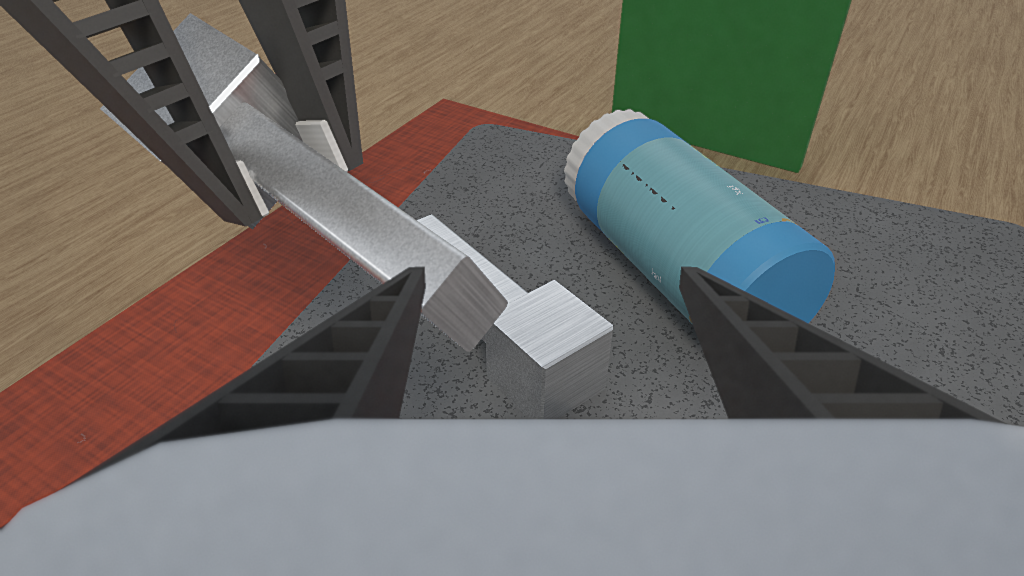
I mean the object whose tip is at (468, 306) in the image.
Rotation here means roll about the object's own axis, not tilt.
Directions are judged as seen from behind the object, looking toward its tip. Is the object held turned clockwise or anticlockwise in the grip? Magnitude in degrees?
26.8 degrees clockwise
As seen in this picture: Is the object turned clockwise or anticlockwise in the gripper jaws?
Anticlockwise
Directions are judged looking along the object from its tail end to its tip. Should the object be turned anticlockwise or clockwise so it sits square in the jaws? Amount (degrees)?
26.8 degrees anticlockwise
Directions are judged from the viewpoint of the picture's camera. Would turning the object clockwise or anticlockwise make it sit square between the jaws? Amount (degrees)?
26.8 degrees clockwise
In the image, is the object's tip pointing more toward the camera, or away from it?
Toward
